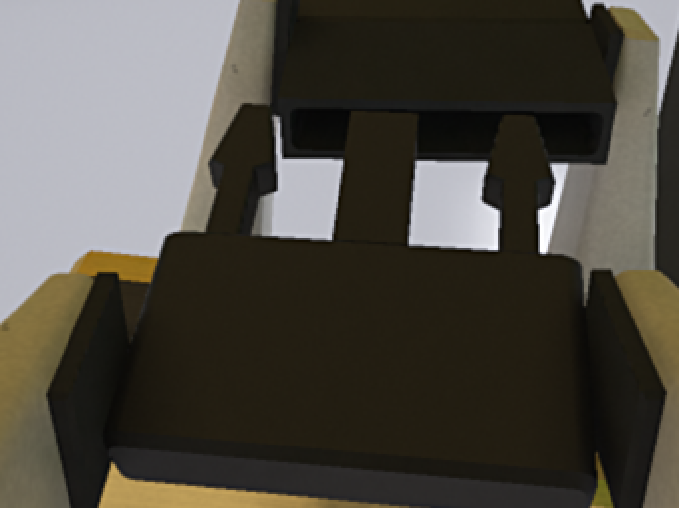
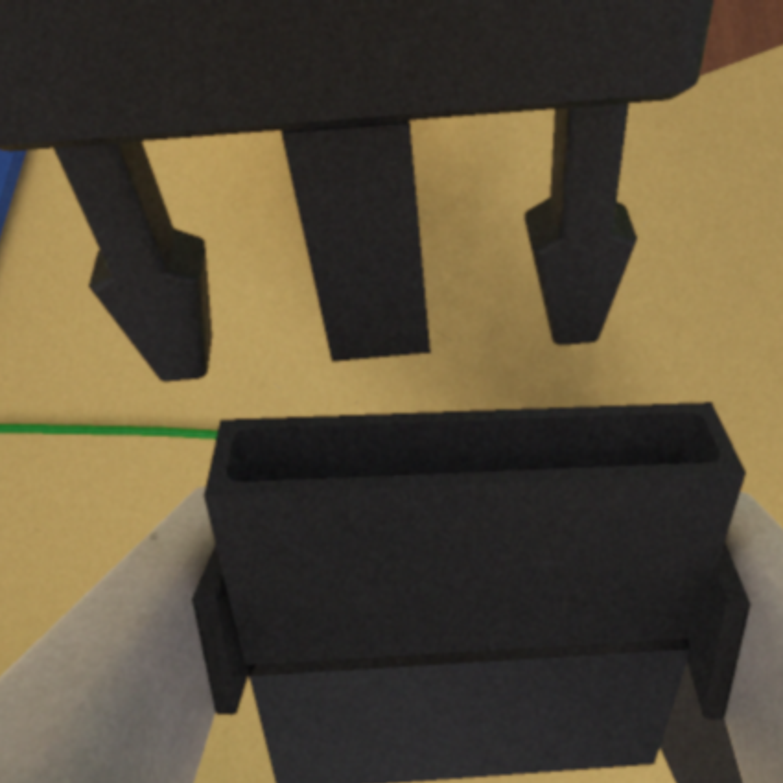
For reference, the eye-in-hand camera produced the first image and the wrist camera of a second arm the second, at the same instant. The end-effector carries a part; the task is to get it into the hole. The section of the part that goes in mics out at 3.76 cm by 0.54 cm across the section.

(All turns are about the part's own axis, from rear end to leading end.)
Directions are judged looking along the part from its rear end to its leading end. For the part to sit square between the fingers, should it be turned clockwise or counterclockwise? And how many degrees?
clockwise, 2°
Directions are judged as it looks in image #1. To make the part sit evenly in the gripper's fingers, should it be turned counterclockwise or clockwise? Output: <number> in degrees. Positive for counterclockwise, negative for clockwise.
-2
